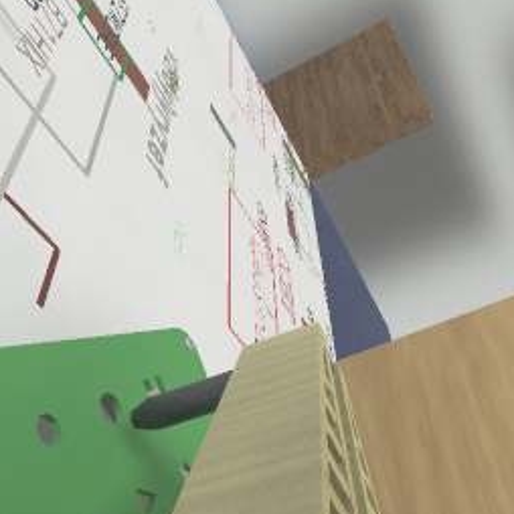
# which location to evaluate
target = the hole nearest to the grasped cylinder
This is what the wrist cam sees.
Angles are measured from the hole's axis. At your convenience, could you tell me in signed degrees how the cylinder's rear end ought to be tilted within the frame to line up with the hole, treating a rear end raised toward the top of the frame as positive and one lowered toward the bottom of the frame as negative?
+3°
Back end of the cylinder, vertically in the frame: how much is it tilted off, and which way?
3°, down
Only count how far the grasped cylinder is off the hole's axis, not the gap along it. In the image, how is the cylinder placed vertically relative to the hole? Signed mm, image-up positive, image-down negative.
-3.8 mm
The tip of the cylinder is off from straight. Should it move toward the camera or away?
away
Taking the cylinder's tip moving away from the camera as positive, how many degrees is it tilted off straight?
-4°
